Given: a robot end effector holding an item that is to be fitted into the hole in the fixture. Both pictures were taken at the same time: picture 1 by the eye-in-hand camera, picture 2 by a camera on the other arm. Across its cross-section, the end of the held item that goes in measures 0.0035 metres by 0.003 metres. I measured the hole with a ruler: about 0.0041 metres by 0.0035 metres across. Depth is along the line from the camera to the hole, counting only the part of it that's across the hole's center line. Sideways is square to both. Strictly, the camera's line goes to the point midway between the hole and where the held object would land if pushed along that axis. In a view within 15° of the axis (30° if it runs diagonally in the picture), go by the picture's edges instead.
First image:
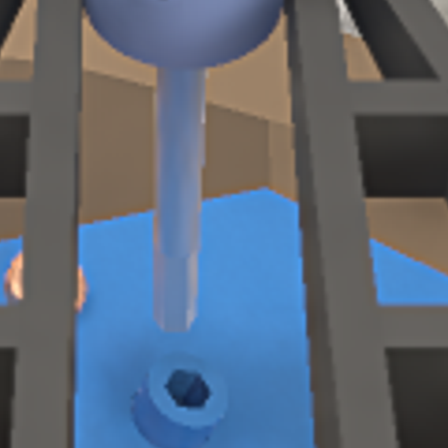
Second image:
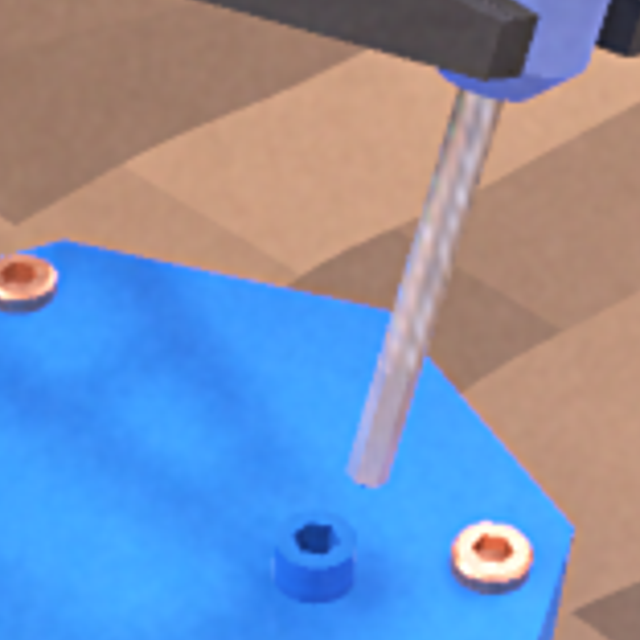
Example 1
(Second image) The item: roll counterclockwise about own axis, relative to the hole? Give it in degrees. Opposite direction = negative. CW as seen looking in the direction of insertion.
0
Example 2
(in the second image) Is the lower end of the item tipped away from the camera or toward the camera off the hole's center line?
Toward
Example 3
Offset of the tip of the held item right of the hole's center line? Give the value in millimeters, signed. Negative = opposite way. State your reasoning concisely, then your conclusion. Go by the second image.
Lower end at (365, 478), hole at (316, 538)
Gap along the axis ≈ 6.0 mm
Pushed straight in, it lands at (361, 533)
Its miss has a component of 44.7 px right
Scale that way ≈ 12.03 px/mm
Offset = 44.7 / 12.03 = 3.7 mm
Answer: 3.7
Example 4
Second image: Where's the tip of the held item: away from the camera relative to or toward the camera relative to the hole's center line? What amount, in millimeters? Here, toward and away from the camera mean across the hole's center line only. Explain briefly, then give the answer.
The second image: lower end at (365, 478), hole at (316, 538)
The first image: lower end at (174, 317), hole at (188, 389)
Let g be the gap along the axis, d the offset away from the second image's camera, and s the offset to the right in the second image
s ≈ 3.7 mm
In the second image it looks 5.0 mm out along the axis: 0.72 g + 0.69 d - 0.01 s = 5.0
In the first image it looks 4.1 mm out along the axis: 0.62 g - 0.72 d + 0.31 s = 4.1
Solving: g = 6.0 mm, d = 1.1 mm
Answer: Away, 1.1 mm
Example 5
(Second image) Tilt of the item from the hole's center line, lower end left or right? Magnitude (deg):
Left, 11°
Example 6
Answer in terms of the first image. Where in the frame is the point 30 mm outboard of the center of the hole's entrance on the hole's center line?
(326, 159)
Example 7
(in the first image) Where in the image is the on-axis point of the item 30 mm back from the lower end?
(181, 57)
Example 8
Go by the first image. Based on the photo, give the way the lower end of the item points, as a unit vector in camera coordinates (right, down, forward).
[0.00, 0.72, 0.70]
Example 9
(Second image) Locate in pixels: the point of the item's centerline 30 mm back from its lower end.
(473, 120)
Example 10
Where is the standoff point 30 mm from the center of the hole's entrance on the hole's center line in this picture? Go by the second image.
(334, 234)
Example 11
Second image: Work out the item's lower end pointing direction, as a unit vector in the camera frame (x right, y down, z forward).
[-0.23, 0.76, 0.60]
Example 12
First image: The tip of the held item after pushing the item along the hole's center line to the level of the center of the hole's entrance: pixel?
(150, 359)
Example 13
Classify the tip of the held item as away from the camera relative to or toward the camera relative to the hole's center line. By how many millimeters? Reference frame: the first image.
Away, 0.6 mm
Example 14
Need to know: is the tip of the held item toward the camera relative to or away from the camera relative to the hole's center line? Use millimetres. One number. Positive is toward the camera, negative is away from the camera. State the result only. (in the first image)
-0.6
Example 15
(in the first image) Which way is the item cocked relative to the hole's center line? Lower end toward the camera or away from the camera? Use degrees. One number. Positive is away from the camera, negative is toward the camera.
8
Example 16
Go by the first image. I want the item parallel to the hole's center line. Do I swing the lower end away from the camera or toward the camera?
Toward
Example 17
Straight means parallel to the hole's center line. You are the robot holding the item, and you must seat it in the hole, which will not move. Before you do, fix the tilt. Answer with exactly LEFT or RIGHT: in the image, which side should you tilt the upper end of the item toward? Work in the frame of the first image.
RIGHT
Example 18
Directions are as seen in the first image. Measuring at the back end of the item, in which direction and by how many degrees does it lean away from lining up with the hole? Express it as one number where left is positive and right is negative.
+16°
